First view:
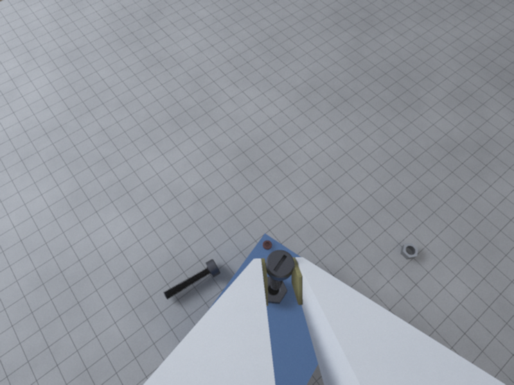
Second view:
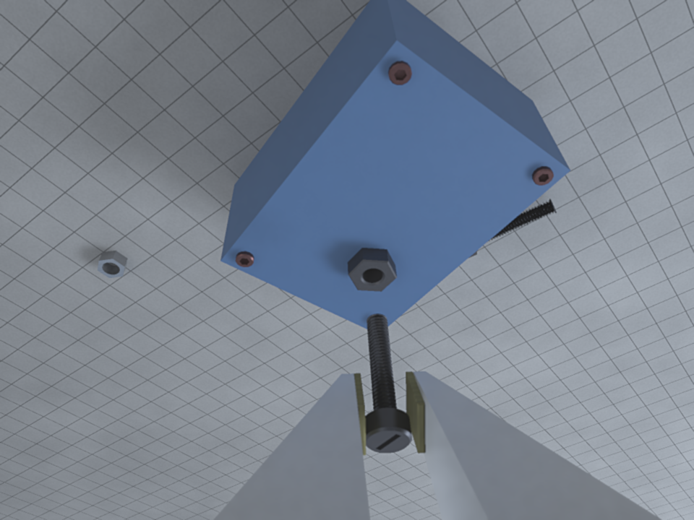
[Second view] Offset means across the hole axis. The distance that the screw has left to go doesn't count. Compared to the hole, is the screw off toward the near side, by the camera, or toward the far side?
Toward the near side, 1.1 mm.

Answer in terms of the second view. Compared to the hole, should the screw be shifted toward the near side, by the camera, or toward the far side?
Toward the far side, 1.1 mm.
